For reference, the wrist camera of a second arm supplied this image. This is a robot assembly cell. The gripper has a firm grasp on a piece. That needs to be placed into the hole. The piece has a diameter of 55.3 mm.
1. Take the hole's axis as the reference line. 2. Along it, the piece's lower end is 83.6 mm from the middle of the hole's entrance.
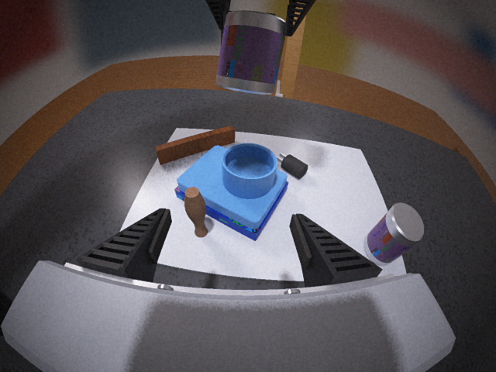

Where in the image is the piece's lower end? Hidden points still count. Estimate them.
(244, 88)
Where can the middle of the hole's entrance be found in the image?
(249, 159)
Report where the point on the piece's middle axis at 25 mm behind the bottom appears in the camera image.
(249, 63)
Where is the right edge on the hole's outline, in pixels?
(274, 161)
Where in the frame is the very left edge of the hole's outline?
(225, 157)
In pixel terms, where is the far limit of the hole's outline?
(250, 144)
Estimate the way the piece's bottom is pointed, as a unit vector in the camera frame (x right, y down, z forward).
[-0.16, 0.81, 0.56]
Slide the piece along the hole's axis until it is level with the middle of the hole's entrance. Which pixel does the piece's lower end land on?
(240, 156)
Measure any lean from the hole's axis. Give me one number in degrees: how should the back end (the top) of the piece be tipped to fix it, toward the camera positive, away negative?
+14°
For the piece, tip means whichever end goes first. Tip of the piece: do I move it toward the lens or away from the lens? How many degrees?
Away from the lens, 14°
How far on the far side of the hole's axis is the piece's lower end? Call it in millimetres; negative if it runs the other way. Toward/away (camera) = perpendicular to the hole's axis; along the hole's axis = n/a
4.1
